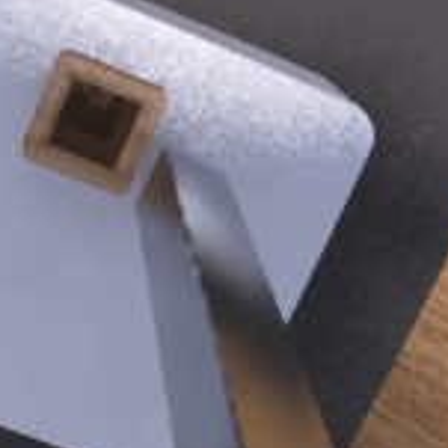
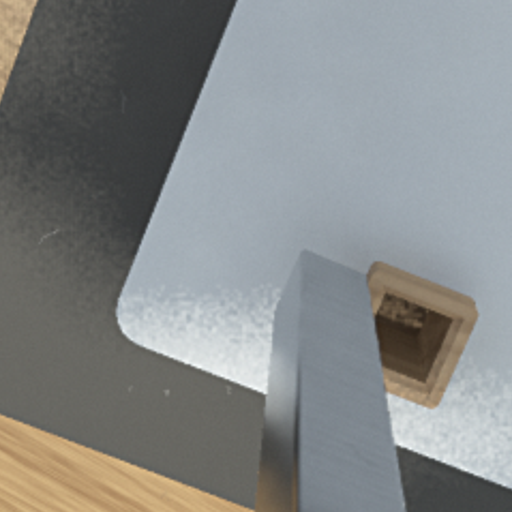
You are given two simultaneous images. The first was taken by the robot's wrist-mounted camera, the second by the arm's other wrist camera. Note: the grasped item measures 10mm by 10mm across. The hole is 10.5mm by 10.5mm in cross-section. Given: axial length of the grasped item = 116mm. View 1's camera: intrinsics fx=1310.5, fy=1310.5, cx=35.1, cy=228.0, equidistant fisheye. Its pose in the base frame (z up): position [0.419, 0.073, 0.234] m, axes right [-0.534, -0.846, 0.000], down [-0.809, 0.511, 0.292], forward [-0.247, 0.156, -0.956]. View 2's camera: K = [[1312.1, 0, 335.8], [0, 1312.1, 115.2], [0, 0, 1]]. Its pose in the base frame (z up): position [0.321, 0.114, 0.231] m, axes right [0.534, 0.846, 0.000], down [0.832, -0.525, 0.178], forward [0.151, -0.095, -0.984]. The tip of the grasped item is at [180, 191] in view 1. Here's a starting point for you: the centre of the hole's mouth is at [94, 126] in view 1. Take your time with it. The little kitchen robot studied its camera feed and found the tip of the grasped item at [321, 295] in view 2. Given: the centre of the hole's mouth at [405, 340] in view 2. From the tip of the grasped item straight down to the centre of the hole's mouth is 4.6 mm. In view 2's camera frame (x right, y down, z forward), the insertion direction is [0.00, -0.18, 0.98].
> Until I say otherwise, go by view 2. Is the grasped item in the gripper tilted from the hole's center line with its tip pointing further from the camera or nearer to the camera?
further
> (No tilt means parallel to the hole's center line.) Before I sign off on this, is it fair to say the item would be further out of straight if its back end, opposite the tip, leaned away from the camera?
No
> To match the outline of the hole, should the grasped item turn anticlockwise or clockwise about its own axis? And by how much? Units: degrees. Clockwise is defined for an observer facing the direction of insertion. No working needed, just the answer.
anticlockwise, 2 degrees
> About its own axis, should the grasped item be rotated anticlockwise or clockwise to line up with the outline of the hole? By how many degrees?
anticlockwise, 2 degrees
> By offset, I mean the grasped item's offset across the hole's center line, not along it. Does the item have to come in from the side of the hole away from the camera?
No
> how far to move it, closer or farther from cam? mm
farther, 9 mm
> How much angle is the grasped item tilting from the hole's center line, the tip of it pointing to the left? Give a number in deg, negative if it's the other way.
1
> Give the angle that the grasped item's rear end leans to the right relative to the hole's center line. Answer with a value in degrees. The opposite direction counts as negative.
1
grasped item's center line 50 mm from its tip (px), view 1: [221, 340]
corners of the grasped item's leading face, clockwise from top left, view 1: [163, 145], [228, 174], [197, 236], [133, 208]
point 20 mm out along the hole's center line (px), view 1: [101, 160]
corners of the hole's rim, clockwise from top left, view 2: [385, 294], [454, 321], [425, 386], [357, 359]
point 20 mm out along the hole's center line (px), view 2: [414, 395]
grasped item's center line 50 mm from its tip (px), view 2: [324, 431]
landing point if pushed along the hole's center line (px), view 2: [321, 284]
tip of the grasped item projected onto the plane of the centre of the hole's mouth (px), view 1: [177, 182]
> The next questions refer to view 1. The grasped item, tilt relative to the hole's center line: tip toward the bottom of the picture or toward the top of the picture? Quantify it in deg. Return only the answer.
up, 3 degrees
